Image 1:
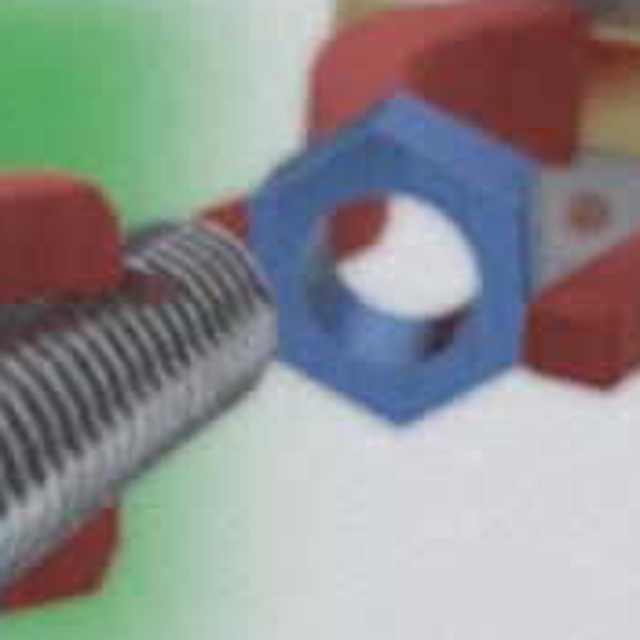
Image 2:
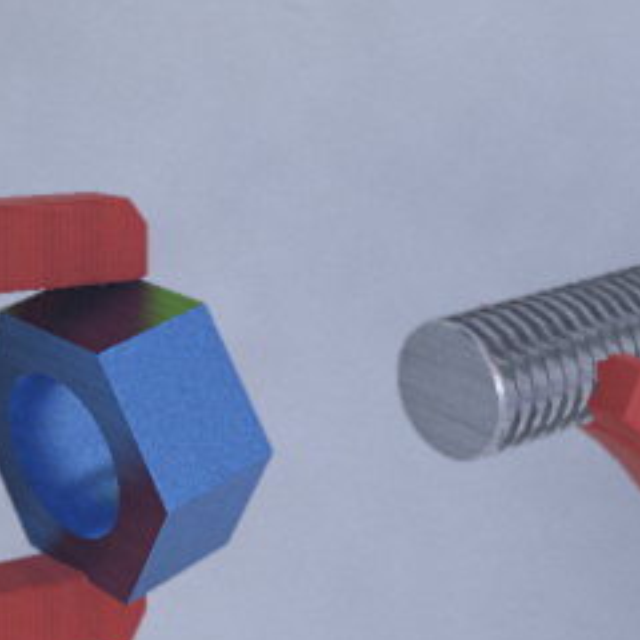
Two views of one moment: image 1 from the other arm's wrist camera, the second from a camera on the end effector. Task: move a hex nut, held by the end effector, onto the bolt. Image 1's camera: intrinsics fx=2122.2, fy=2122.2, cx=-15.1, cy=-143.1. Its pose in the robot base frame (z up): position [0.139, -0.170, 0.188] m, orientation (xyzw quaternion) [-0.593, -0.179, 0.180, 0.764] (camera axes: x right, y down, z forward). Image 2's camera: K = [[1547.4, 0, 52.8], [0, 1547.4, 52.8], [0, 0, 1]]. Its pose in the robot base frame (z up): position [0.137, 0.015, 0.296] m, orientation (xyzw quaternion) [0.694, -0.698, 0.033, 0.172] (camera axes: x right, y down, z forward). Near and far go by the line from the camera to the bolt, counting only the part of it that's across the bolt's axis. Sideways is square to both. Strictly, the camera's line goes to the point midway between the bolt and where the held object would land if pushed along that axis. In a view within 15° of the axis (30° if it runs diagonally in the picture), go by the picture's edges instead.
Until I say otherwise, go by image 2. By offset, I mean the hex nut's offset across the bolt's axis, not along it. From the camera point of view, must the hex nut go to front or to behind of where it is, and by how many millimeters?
To front, 2.0 mm
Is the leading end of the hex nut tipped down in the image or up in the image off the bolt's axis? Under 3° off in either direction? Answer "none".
up
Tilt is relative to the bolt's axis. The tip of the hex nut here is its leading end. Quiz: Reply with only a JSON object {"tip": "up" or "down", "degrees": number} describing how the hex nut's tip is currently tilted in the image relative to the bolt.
{"tip": "up", "degrees": 9.8}
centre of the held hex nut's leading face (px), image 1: (387, 280)
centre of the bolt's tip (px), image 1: (189, 311)
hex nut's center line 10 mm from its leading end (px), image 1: (409, 236)
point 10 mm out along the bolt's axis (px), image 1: (252, 270)
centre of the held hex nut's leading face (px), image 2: (167, 400)
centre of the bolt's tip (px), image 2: (446, 391)
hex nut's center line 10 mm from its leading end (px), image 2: (63, 454)
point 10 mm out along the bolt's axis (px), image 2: (358, 418)
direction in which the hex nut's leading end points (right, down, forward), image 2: [0.78, -0.25, 0.58]
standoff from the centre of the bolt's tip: 25.7 mm
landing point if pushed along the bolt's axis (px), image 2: (409, 334)
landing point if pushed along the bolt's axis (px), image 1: (249, 387)
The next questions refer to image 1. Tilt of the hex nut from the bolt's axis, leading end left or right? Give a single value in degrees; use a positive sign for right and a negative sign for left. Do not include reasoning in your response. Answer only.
+9.1
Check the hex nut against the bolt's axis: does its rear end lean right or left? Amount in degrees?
9.1° left
